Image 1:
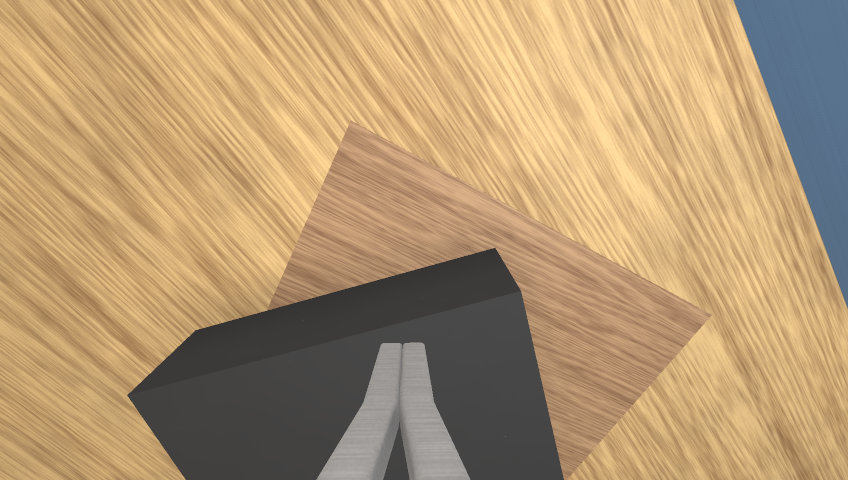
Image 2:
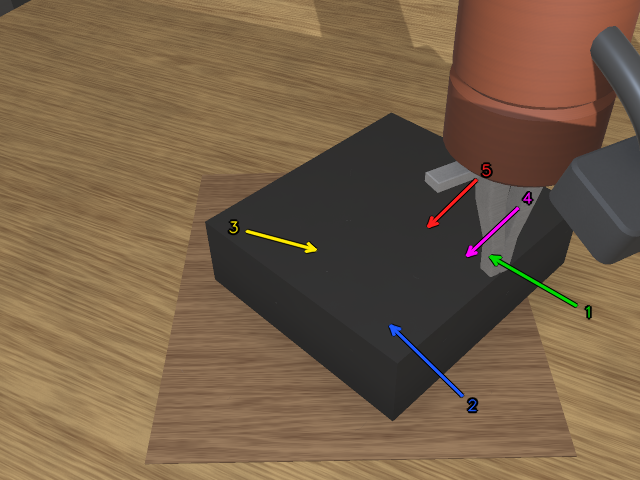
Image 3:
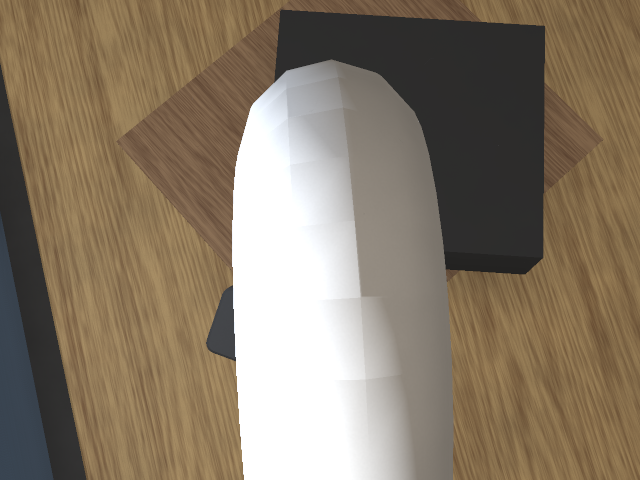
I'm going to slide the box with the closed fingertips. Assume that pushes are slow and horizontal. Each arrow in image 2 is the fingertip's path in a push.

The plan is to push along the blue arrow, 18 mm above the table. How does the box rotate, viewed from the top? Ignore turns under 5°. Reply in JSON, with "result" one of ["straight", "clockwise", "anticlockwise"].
{"result": "clockwise"}

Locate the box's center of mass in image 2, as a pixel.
[391, 243]
